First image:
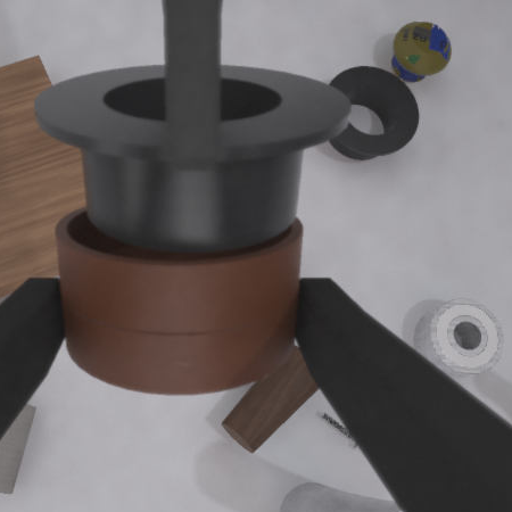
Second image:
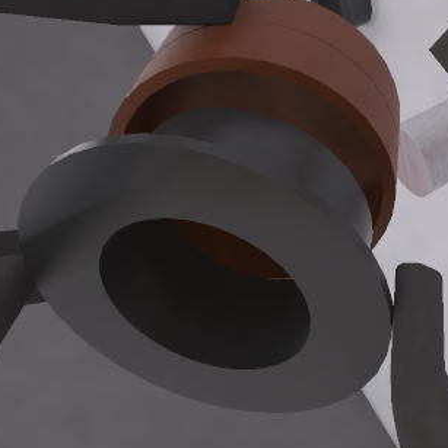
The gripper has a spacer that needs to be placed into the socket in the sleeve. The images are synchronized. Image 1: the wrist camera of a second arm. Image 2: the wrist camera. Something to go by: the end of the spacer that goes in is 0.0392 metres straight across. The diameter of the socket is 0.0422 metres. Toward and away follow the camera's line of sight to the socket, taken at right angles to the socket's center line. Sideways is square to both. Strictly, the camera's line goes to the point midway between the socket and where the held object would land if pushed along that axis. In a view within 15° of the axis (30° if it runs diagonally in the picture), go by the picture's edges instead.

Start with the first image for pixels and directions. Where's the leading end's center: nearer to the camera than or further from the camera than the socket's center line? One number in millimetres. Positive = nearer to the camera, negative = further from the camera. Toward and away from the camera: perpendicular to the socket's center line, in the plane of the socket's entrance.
-0.4
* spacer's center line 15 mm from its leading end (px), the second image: (217, 278)
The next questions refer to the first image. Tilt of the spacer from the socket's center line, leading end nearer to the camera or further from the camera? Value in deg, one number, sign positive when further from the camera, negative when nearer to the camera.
8.8
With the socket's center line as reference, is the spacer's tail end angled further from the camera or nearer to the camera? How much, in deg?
nearer, 8.8°
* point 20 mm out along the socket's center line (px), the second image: (225, 274)
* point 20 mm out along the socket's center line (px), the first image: (178, 112)
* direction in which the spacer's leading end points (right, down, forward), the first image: [0.00, 0.84, 0.55]
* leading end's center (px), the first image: (191, 203)
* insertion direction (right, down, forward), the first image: [0.00, 0.91, 0.41]
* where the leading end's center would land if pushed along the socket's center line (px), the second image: (257, 198)
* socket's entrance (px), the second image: (253, 187)
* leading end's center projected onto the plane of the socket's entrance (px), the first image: (191, 222)
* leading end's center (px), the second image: (253, 212)
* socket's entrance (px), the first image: (179, 222)
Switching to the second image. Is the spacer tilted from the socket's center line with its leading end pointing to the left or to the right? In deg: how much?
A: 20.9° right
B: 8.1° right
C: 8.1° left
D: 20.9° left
B
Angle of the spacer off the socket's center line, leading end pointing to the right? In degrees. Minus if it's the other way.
8.1
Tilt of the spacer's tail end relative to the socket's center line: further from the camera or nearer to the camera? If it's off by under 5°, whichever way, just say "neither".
neither
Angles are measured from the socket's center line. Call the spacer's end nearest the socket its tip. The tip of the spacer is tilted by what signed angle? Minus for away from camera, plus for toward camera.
+3.5°
